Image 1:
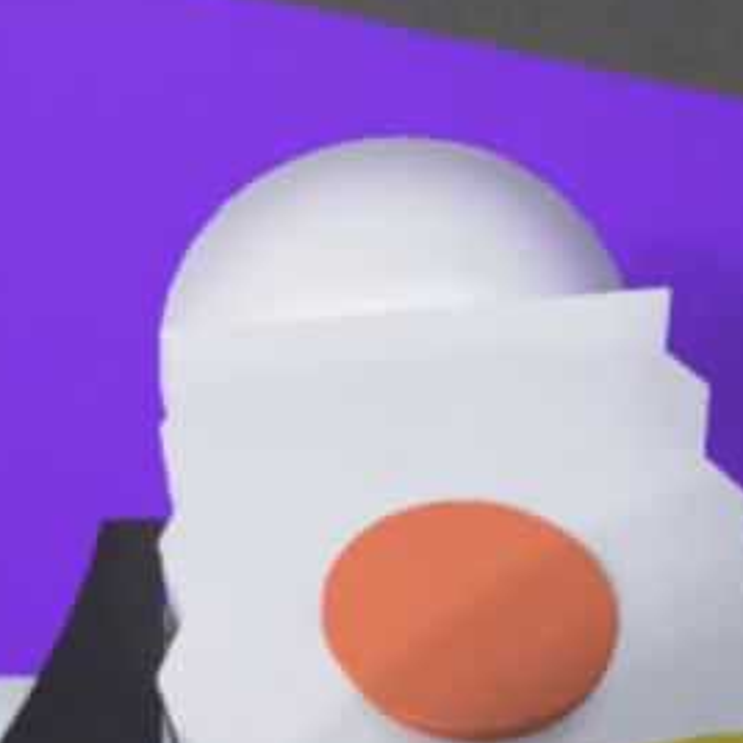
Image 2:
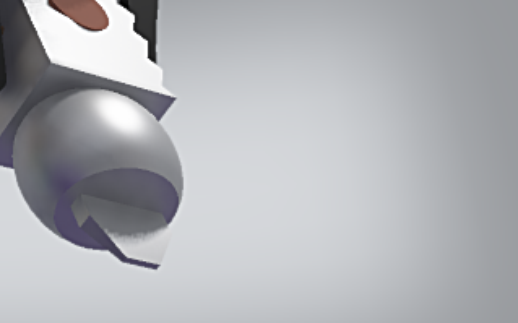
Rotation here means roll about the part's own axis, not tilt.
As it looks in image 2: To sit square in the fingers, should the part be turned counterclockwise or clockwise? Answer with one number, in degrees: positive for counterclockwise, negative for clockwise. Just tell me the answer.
6
